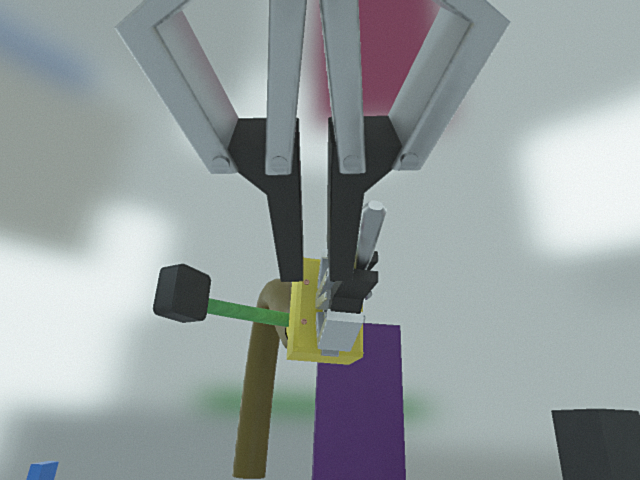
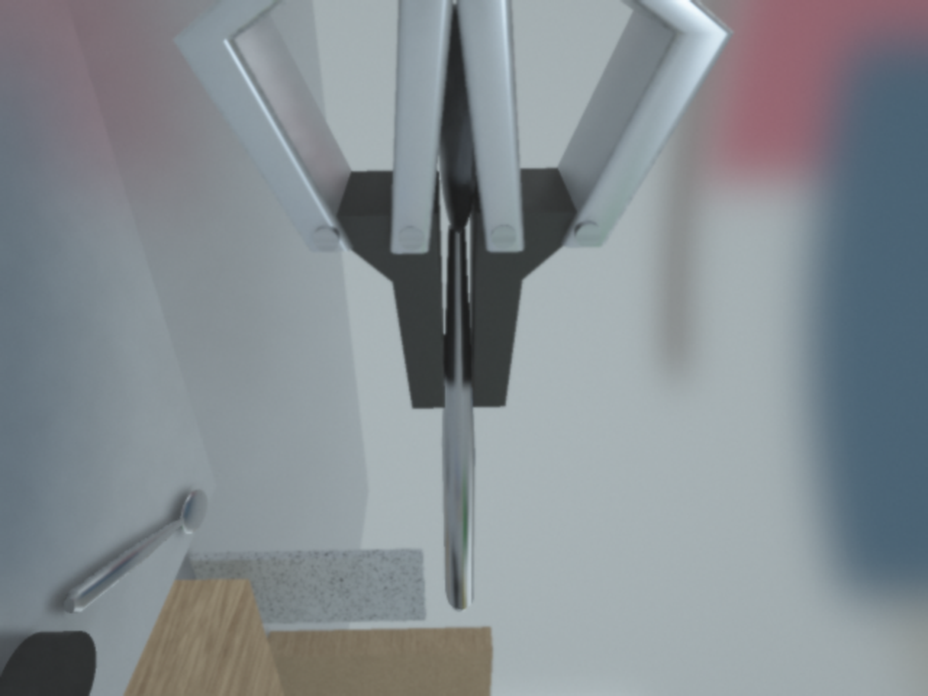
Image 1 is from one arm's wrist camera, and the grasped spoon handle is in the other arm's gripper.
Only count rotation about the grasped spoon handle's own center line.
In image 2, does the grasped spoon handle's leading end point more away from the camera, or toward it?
Away
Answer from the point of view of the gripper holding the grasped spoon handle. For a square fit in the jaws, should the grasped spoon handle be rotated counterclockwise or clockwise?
Clockwise
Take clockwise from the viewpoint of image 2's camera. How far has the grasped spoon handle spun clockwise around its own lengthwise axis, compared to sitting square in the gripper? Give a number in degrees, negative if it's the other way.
-11
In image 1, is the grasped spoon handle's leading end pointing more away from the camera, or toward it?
Toward
